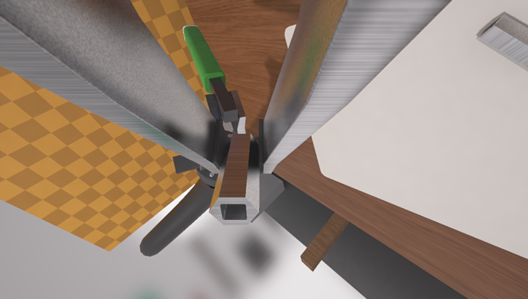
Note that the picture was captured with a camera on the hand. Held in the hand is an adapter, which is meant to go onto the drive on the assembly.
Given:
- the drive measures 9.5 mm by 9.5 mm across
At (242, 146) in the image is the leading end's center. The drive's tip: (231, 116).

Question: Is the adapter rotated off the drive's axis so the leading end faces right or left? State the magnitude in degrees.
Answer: right, 18°
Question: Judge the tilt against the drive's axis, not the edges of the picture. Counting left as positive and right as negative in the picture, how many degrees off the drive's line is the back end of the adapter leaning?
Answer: 18°
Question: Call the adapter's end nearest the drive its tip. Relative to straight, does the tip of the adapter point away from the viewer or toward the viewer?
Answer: away
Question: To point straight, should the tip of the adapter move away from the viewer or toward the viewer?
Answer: toward
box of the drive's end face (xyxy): [223, 109, 237, 123]
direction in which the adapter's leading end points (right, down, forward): [0.00, -0.59, 0.81]
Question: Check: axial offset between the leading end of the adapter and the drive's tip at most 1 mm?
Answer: no
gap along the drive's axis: 28.4 mm
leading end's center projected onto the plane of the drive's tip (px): (228, 116)
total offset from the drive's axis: 1.5 mm
